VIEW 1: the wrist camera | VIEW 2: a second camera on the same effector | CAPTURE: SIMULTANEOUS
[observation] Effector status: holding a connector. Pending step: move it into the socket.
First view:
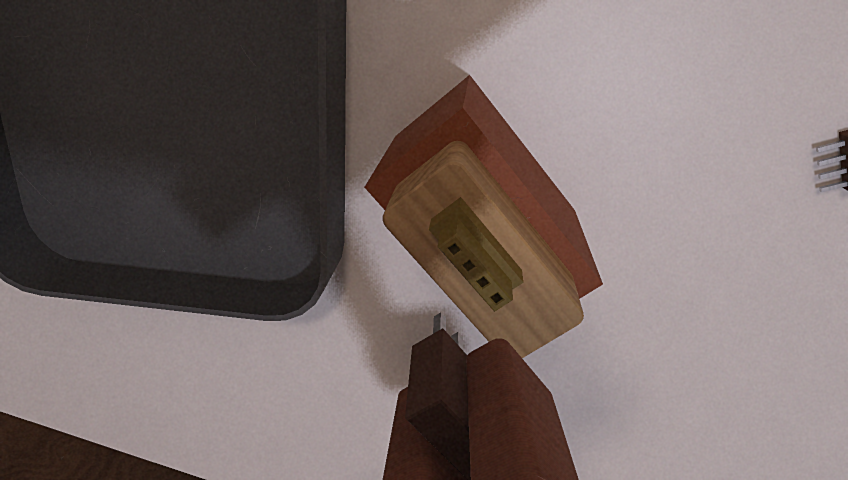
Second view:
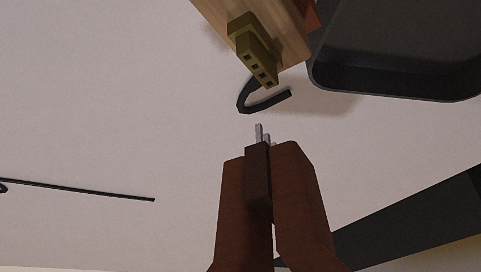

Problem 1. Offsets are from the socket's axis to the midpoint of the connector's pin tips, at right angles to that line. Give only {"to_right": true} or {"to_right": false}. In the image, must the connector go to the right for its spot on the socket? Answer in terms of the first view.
{"to_right": true}
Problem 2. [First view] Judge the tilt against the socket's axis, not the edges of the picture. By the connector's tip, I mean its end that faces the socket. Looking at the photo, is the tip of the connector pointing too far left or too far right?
It's pointing too far left.
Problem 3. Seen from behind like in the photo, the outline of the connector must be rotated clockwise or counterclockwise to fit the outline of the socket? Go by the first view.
counterclockwise
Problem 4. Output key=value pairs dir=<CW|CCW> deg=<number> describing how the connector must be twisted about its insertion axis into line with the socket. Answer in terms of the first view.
dir=CCW deg=3
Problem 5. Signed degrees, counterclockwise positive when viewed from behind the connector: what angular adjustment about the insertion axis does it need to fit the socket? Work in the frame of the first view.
+3
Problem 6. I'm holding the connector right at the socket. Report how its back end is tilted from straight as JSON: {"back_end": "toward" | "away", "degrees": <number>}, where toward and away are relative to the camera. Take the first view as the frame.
{"back_end": "away", "degrees": 4}
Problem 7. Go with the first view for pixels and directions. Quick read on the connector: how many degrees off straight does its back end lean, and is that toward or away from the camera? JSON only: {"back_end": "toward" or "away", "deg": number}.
{"back_end": "away", "deg": 4}
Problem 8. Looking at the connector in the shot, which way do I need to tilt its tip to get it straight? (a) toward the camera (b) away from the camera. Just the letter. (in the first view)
b
